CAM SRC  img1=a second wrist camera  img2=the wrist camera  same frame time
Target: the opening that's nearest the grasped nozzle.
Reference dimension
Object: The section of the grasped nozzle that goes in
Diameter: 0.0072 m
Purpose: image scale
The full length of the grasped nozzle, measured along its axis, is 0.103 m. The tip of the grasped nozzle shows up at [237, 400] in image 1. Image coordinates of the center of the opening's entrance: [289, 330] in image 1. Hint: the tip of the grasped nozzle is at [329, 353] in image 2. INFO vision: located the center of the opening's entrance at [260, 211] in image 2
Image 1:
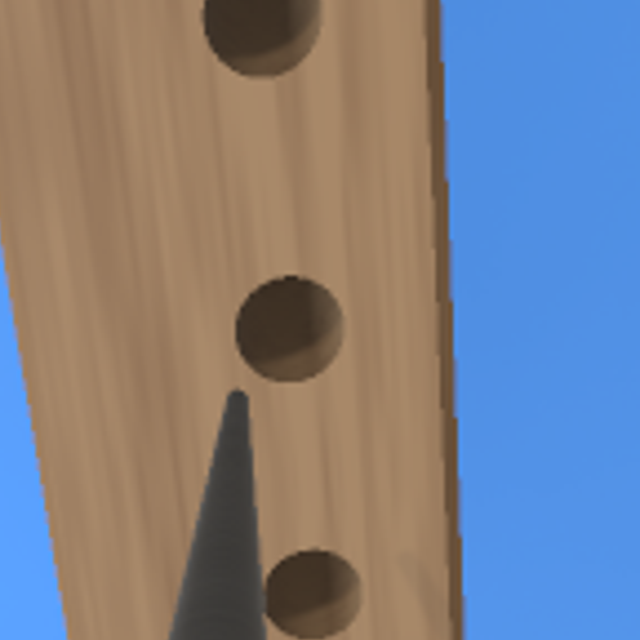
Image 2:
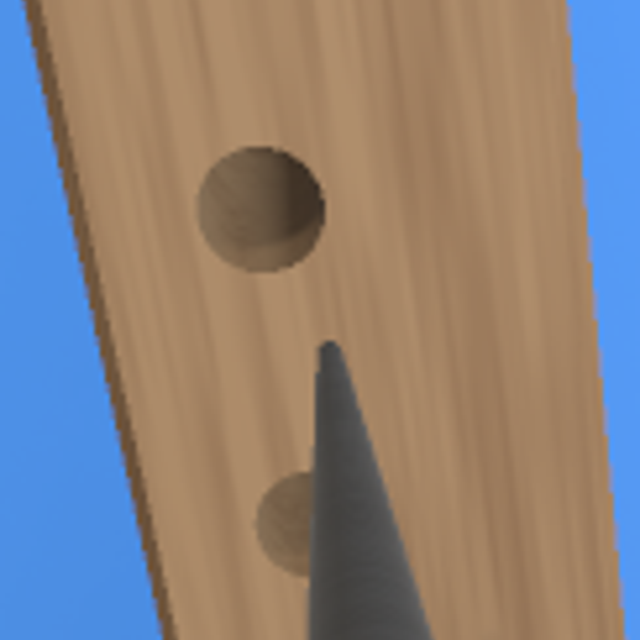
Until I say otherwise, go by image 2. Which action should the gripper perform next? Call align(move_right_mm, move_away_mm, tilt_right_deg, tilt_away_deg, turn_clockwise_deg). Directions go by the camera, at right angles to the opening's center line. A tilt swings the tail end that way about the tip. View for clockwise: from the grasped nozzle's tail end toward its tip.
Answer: align(-3.8, -1.9, -2, 1, 0)
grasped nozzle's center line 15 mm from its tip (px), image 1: [228, 514]
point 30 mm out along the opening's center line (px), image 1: [300, 539]
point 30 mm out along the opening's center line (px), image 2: [259, 443]
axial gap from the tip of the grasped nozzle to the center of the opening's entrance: 15.3 mm
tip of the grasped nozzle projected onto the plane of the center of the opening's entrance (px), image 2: [325, 242]
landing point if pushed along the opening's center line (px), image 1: [236, 302]

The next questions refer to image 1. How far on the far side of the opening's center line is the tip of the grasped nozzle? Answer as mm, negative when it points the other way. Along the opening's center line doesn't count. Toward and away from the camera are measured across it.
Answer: -2.2
